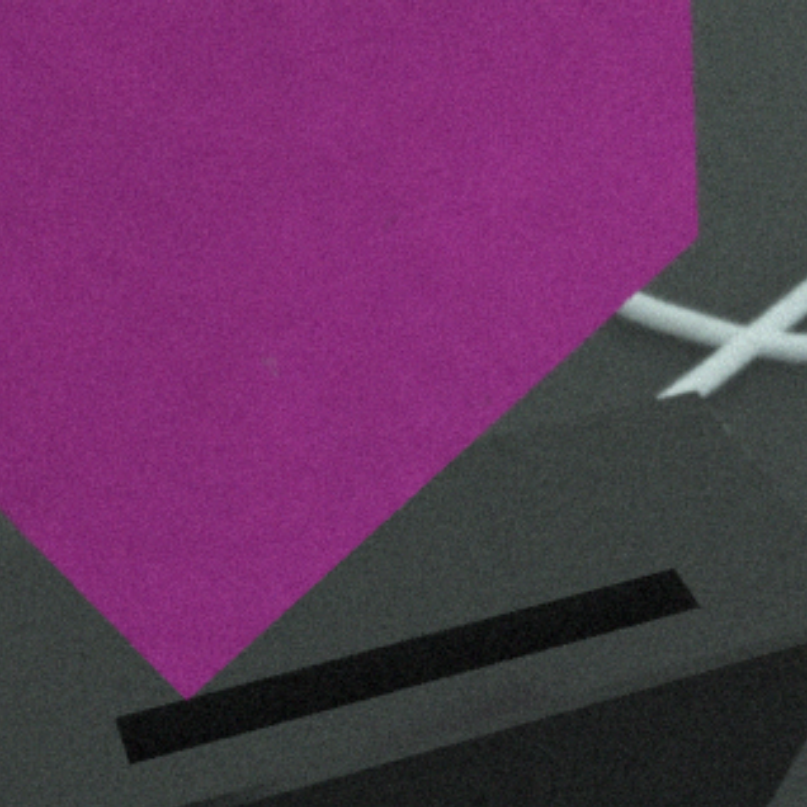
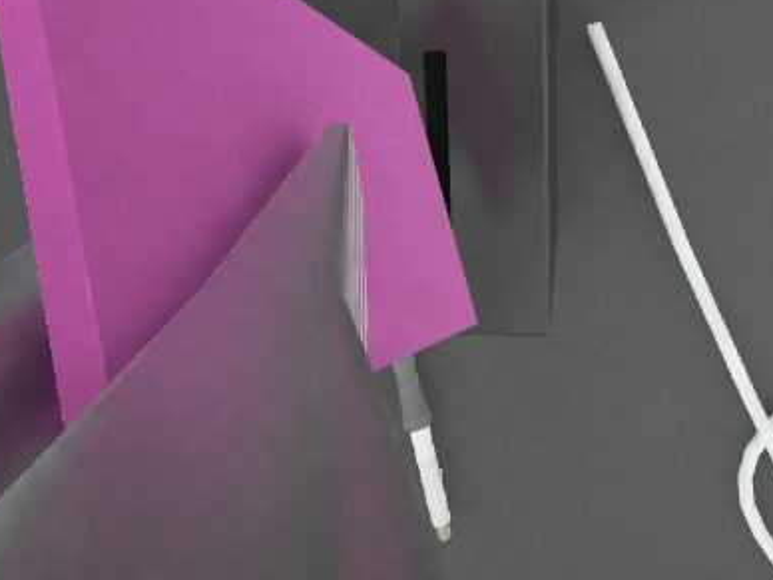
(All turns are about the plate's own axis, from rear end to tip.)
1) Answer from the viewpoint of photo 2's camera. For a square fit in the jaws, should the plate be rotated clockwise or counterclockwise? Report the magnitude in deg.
Clockwise, 18 degrees
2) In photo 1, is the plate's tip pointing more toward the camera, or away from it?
Away
